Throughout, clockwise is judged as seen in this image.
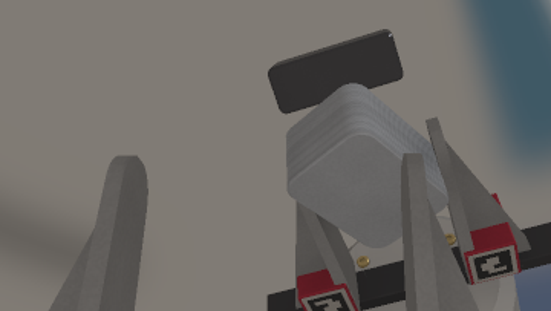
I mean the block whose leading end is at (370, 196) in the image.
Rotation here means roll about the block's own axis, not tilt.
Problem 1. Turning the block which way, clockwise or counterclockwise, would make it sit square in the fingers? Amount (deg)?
clockwise, 27°

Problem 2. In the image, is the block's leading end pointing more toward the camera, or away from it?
toward
